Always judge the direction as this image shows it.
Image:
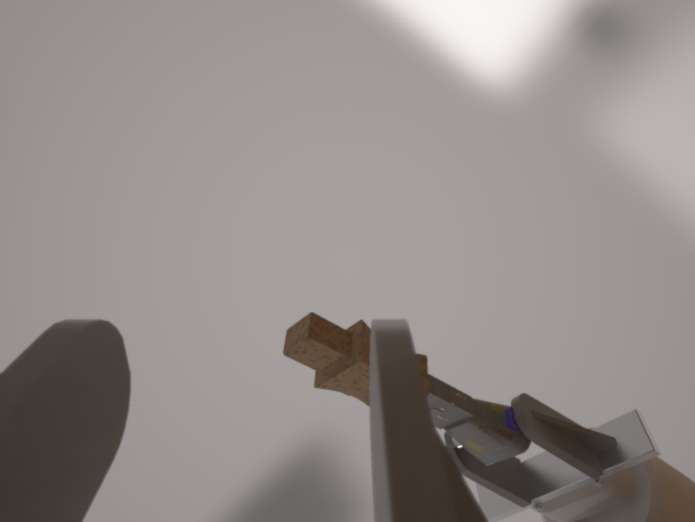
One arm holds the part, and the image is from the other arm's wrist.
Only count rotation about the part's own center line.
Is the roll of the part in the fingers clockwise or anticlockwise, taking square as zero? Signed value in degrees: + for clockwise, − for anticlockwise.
7
